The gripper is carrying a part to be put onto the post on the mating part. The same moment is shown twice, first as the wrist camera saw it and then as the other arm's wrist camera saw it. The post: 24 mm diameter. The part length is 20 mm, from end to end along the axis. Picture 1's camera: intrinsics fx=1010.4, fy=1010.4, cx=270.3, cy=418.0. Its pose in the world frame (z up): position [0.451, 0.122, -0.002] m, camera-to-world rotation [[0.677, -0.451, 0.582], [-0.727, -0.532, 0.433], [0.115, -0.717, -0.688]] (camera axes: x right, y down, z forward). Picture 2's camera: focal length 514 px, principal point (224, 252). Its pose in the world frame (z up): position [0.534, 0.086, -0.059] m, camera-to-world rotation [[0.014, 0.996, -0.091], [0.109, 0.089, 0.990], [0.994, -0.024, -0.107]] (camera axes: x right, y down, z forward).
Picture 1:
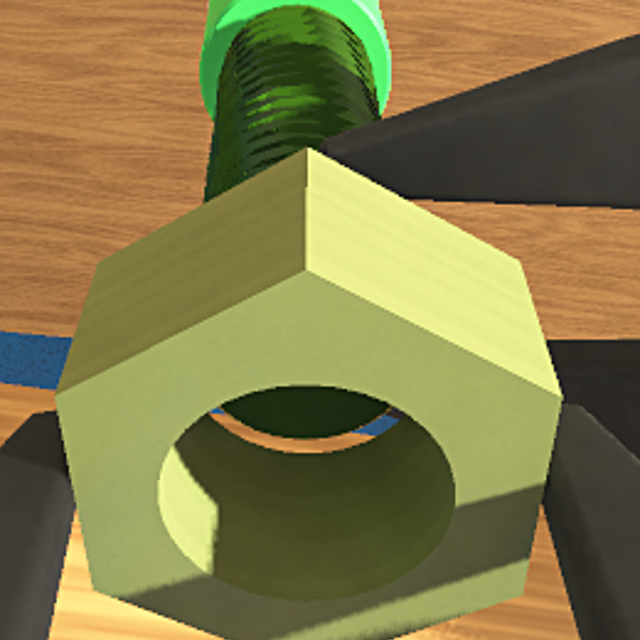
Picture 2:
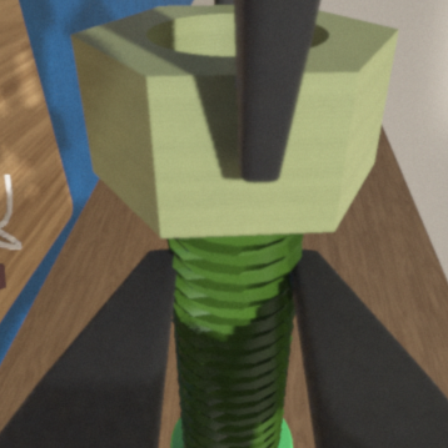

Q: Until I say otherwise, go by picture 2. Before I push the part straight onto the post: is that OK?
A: Yes. It's lined up and straight, so guide it straight on.
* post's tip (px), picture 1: (306, 355)
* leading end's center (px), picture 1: (307, 359)
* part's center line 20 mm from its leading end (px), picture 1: (306, 499)
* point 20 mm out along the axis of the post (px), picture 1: (312, 494)
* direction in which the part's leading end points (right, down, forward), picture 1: [0.03, -0.63, 0.78]
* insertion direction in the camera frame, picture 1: [0.00, -0.63, 0.78]
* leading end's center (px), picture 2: (235, 169)
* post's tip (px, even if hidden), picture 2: (235, 172)
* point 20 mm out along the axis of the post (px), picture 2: (236, 41)
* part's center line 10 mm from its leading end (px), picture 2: (236, 107)
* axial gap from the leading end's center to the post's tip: 0.7 mm
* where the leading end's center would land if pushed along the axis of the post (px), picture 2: (235, 172)
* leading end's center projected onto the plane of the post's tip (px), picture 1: (306, 354)
